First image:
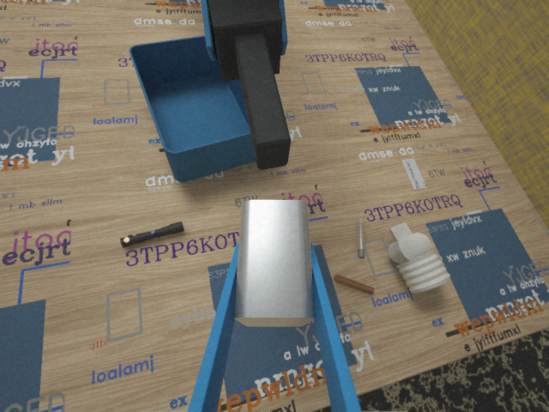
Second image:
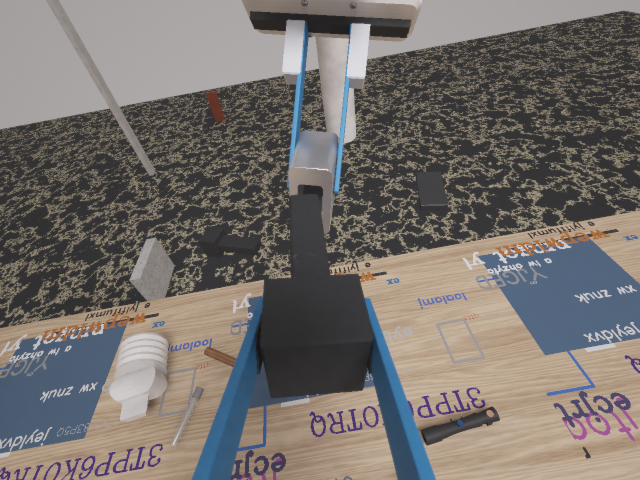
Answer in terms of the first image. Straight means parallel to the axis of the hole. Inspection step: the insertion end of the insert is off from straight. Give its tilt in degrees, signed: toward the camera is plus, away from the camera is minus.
-8°

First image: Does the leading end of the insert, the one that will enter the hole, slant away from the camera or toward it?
away

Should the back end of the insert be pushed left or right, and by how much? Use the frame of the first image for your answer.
Right, 11°

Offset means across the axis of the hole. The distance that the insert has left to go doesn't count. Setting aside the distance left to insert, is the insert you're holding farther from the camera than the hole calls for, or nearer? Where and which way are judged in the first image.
Nearer

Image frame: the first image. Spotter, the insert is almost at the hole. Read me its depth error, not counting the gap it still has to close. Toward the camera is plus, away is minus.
+17.4 mm
